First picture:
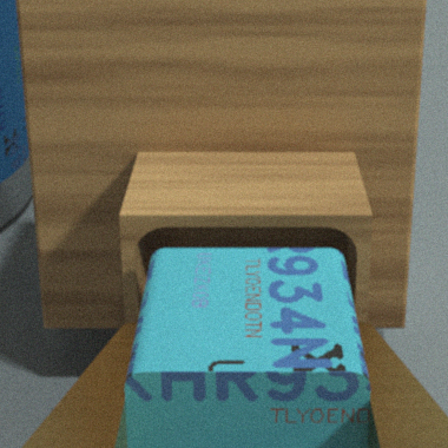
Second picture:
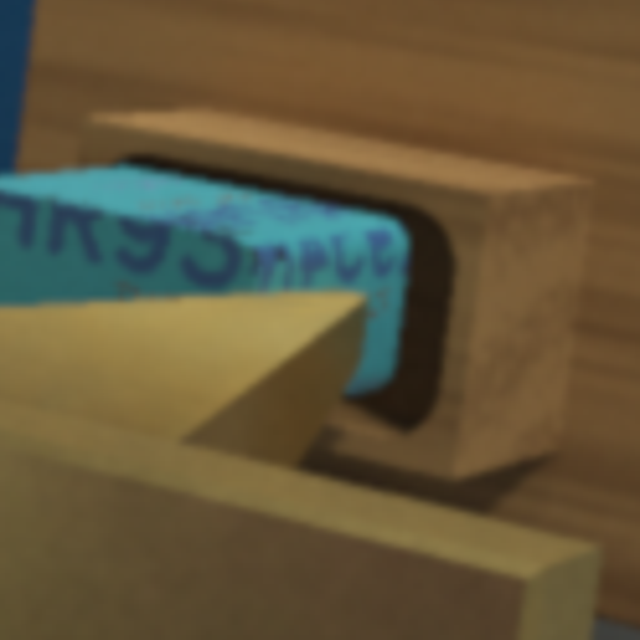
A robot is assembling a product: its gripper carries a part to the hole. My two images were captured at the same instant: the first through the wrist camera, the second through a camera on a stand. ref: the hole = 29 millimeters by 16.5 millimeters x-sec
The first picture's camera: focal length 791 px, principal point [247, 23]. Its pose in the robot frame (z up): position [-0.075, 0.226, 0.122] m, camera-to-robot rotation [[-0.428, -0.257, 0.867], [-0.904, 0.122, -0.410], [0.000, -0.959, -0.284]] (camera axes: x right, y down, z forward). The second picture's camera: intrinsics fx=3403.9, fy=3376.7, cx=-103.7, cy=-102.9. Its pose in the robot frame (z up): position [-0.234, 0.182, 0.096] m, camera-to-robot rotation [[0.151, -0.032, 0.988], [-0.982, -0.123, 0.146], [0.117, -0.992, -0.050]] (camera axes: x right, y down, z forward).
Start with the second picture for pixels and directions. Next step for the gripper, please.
It's lined up and straight, so guide it straight in.
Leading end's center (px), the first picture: [247, 289]
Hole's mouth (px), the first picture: [246, 282]
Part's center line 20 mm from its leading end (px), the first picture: [247, 407]
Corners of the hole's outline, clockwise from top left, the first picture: [133, 227], [358, 227], [353, 335], [138, 335]
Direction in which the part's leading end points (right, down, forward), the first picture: [0.00, -0.28, 0.96]
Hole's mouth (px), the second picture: [261, 291]
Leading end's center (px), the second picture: [242, 275]
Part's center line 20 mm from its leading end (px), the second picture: [97, 296]
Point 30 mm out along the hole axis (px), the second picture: [39, 326]
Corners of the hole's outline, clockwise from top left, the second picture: [99, 143], [463, 213], [433, 449], [72, 364]
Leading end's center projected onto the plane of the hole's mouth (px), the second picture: [266, 272]
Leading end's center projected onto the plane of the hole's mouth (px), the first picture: [247, 273]
